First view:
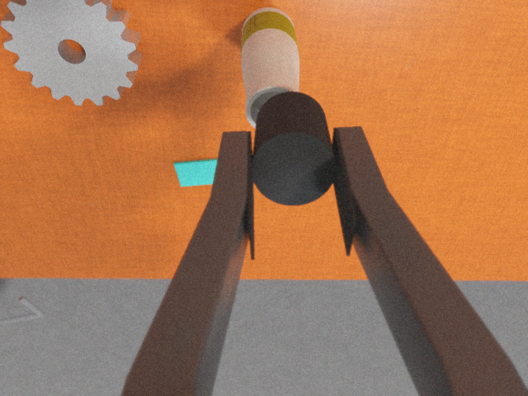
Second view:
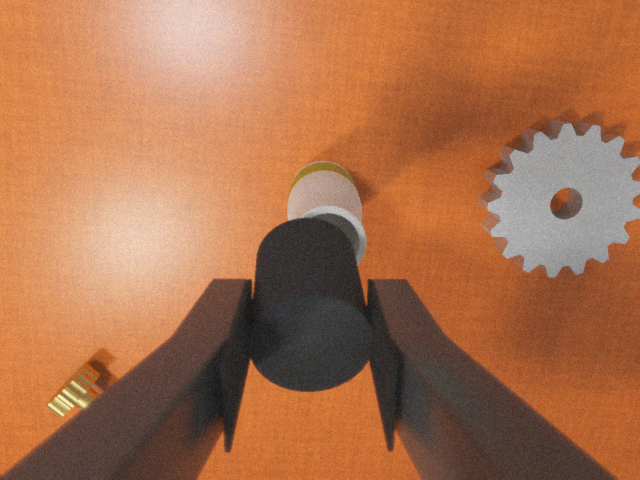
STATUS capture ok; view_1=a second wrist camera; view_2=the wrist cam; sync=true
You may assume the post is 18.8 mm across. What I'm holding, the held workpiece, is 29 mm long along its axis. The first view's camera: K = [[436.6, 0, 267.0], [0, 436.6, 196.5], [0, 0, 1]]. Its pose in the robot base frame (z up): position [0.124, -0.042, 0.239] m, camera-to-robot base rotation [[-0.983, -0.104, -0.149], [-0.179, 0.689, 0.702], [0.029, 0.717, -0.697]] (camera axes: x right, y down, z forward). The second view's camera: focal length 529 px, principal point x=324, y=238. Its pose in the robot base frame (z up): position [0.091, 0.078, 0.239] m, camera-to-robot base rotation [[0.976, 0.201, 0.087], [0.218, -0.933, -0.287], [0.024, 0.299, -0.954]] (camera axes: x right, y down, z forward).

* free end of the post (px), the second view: x=327, y=244
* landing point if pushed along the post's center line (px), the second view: x=306, y=248
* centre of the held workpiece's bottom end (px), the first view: x=291, y=124
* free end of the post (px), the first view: x=273, y=111
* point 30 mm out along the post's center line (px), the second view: x=332, y=293
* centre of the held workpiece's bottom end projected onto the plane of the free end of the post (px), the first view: x=289, y=108
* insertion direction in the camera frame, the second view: [-0.02, -0.30, 0.95]
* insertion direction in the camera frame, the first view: [-0.03, -0.72, 0.70]
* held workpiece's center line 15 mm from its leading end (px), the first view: x=292, y=146
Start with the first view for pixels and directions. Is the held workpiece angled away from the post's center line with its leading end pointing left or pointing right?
right
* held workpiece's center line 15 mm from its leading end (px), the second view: x=308, y=300
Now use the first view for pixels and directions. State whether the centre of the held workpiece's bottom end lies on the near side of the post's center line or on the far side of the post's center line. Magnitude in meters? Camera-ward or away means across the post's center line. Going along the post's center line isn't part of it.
near side, 0.0007 m
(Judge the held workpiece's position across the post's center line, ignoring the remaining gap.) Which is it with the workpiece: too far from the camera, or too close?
Too close to the camera, 0.7 mm.
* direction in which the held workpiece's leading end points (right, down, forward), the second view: [-0.06, -0.49, 0.87]
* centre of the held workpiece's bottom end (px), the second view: x=305, y=260
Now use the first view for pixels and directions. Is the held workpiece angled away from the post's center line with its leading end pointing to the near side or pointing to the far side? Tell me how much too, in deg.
far side, 12 deg
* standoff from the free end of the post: 0.0091 m
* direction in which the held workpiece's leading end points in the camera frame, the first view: [0.02, -0.56, 0.83]
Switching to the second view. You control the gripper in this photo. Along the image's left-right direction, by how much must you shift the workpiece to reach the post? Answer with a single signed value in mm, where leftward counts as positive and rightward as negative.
-5.2 mm
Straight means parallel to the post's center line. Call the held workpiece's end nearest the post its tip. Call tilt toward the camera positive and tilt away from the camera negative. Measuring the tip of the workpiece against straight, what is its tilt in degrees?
+12°
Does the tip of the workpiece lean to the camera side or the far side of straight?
It leans to the camera side, by 12°.
